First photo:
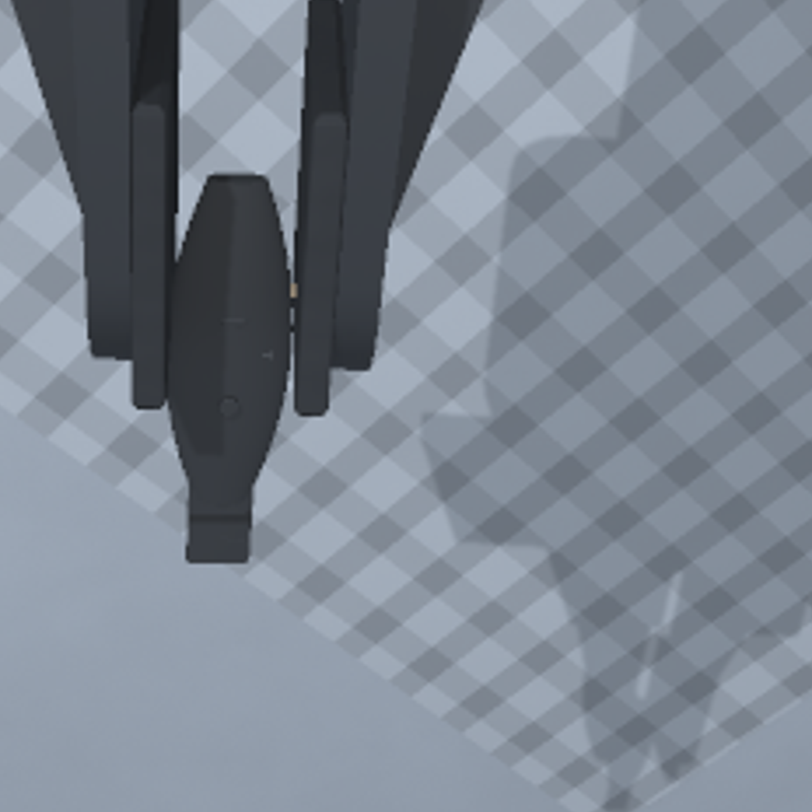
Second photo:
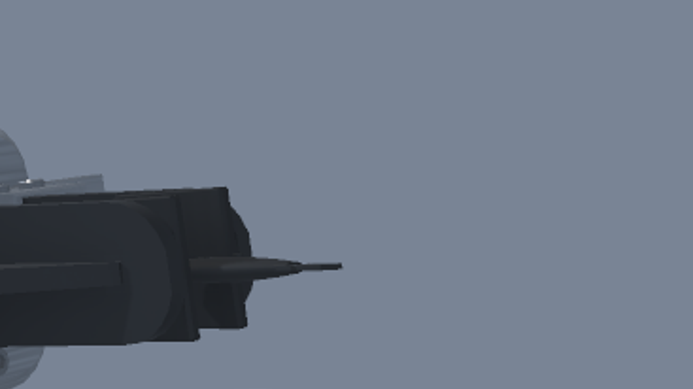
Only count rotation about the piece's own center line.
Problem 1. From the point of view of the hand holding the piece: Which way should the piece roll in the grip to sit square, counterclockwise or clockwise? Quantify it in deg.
clockwise, 6°
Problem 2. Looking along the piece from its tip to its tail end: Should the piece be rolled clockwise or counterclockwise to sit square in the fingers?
counterclockwise
